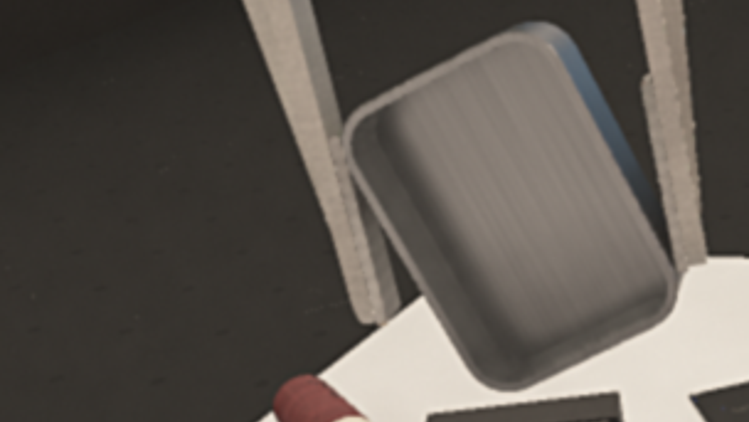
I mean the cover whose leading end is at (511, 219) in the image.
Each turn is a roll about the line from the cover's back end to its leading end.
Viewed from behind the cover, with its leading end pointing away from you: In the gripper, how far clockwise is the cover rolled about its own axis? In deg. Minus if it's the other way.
17
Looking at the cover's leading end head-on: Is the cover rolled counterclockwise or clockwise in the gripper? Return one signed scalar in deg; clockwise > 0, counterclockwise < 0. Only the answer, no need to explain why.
-17
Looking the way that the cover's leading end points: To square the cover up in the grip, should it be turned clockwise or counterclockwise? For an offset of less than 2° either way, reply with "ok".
Counterclockwise
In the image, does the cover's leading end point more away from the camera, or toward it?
Toward
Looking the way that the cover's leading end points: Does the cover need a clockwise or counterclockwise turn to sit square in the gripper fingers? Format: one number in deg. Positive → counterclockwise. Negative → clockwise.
17
